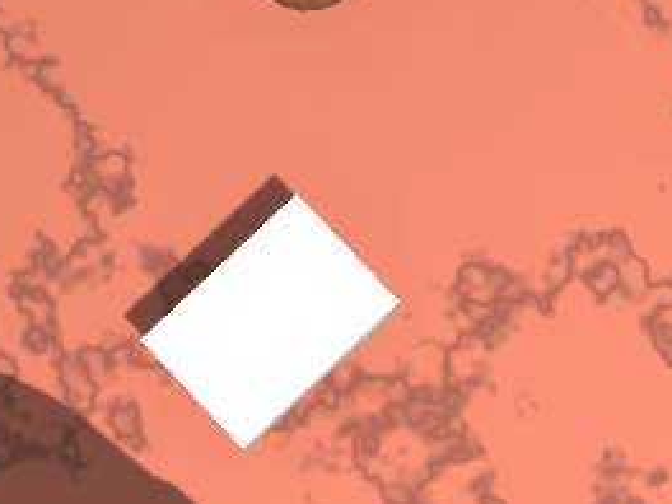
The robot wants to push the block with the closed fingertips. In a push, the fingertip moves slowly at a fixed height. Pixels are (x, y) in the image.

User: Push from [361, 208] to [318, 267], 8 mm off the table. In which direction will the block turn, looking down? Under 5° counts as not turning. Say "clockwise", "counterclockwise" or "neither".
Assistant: neither

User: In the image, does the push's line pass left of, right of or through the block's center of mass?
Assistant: Through it

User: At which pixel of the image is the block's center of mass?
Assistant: [272, 325]

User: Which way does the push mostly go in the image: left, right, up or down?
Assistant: down
